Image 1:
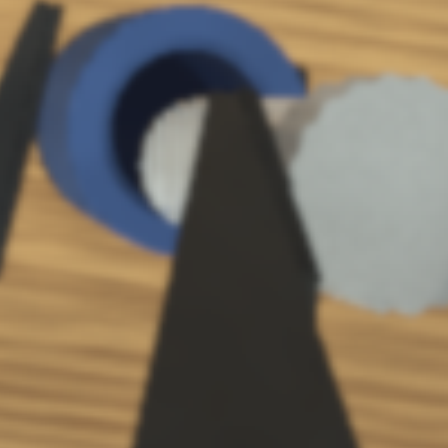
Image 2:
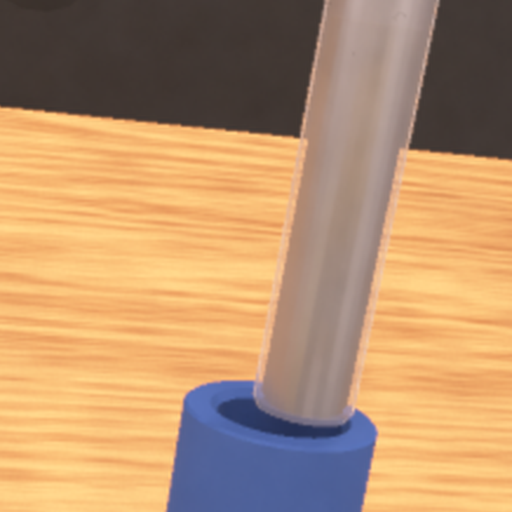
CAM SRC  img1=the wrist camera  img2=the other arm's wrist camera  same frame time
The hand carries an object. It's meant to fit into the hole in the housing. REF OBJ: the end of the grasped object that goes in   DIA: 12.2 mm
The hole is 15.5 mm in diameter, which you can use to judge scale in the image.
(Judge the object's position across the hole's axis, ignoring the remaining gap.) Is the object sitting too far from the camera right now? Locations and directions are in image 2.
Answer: No
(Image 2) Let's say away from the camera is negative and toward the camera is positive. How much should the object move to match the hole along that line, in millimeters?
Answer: -2.3 mm
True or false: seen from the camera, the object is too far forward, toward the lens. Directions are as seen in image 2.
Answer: True
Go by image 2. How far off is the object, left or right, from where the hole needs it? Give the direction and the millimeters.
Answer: 2.5 mm right
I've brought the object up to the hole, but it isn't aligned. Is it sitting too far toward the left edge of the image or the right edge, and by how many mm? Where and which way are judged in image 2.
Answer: The right edge, 2.5 mm
